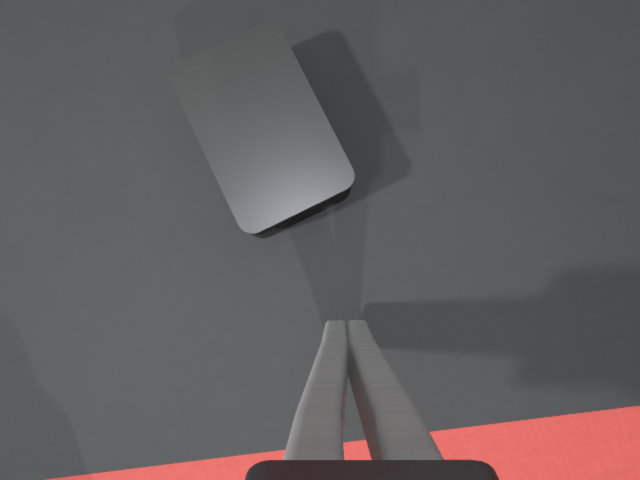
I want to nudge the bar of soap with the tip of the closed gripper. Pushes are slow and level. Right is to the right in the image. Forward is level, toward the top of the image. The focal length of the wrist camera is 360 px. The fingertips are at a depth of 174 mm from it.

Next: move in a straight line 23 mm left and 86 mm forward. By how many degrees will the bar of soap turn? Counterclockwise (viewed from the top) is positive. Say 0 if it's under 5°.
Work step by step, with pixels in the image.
The push goes from (346, 340) to (299, 166).
In the image, it goes mostly up.
The center of mass is at (265, 135).
The push's line passes right of the center of mass.
Pushing up, right of the center of mass, turns it counterclockwise.
Answer: 7
